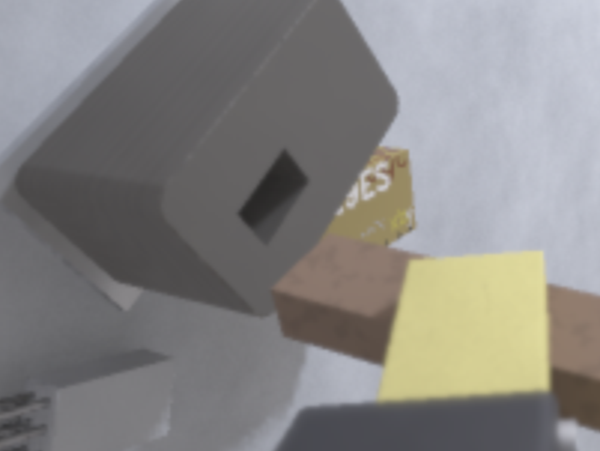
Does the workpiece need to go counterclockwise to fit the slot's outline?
Yes

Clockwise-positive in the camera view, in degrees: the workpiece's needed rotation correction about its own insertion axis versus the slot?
-20.6°

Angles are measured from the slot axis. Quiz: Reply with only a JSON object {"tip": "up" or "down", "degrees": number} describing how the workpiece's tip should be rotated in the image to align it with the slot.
{"tip": "down", "degrees": 2.6}

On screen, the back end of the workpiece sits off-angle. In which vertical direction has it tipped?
Down

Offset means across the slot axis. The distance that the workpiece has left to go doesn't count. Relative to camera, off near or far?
Near

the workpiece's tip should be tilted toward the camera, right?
no

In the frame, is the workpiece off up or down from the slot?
down

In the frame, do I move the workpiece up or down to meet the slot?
up
